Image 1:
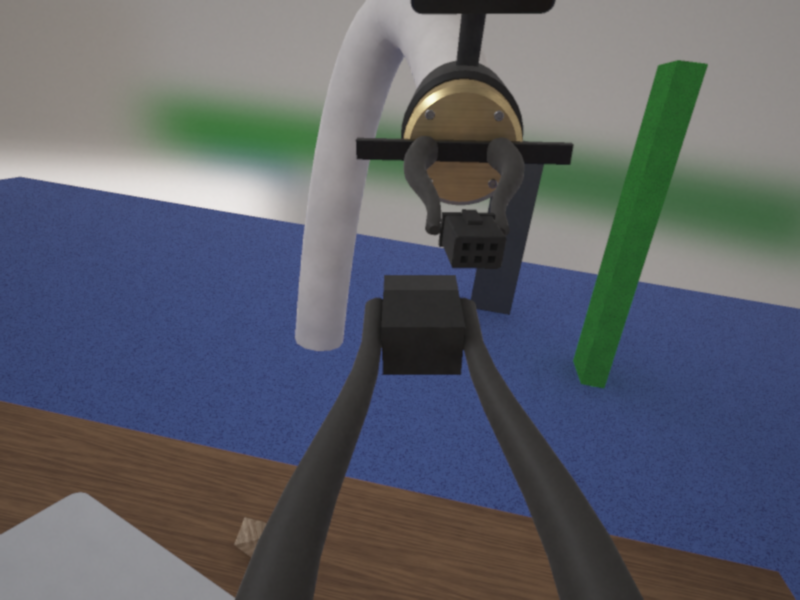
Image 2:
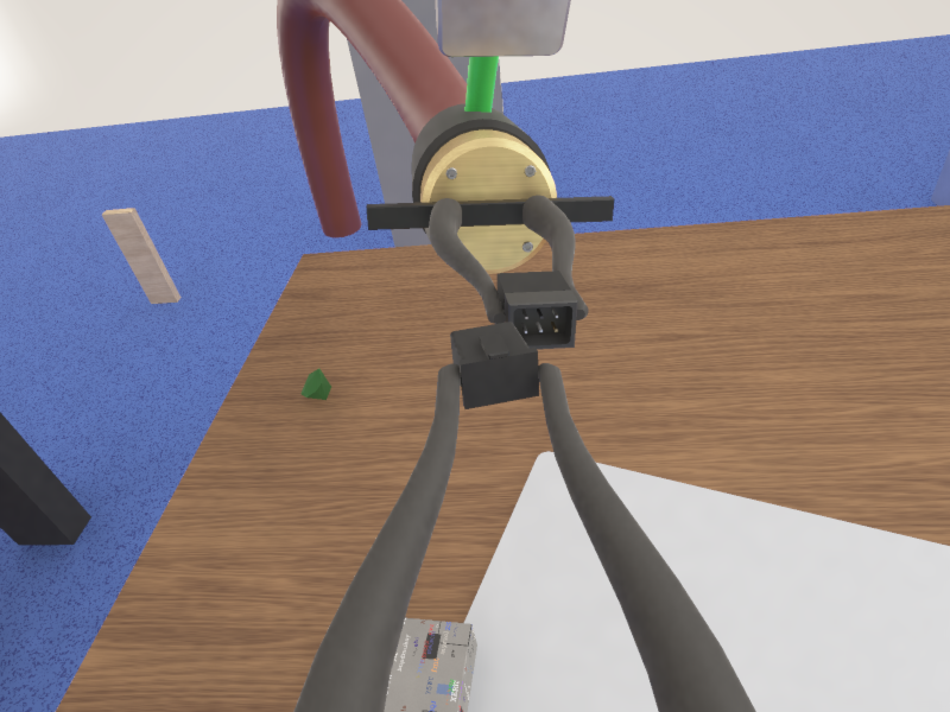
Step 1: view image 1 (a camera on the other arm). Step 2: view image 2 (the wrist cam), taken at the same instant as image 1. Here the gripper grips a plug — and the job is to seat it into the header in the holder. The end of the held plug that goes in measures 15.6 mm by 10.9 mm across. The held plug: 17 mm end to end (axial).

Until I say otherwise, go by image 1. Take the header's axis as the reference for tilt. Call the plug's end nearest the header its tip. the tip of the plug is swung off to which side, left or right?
right

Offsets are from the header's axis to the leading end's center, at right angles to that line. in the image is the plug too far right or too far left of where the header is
too far right
